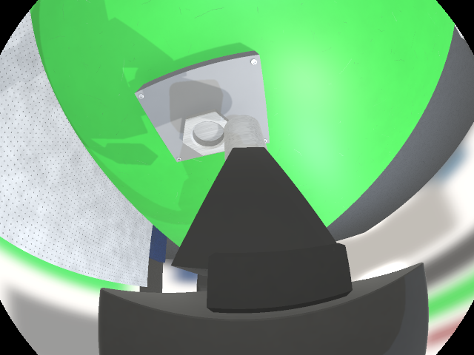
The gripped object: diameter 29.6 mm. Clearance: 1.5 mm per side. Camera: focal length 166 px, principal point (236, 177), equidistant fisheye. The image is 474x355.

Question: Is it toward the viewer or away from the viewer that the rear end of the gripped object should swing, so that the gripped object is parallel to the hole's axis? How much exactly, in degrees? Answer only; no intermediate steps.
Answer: 1° toward
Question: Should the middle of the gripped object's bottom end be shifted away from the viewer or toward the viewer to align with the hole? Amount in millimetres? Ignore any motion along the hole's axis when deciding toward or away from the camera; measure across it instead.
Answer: 25.7 mm away
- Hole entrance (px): (208, 136)
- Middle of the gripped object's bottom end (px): (242, 130)
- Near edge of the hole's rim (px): (206, 122)
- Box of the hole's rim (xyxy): [192, 122, 224, 147]
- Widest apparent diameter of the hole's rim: 32 px
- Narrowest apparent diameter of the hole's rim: 25 px
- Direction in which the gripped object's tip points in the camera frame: [-0.08, -0.80, 0.59]
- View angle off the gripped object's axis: 38°
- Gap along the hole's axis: 27.3 mm
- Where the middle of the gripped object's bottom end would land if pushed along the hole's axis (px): (239, 113)
